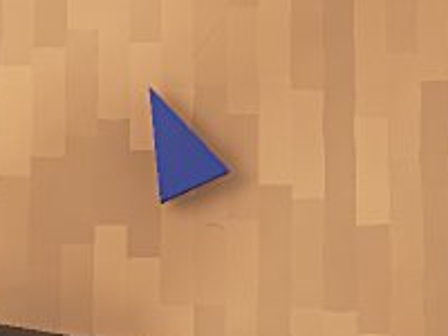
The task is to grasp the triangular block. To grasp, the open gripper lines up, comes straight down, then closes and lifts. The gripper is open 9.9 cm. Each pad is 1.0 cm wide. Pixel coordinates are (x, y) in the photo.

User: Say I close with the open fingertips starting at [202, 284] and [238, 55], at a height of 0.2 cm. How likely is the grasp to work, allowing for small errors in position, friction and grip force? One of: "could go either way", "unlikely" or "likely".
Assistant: could go either way
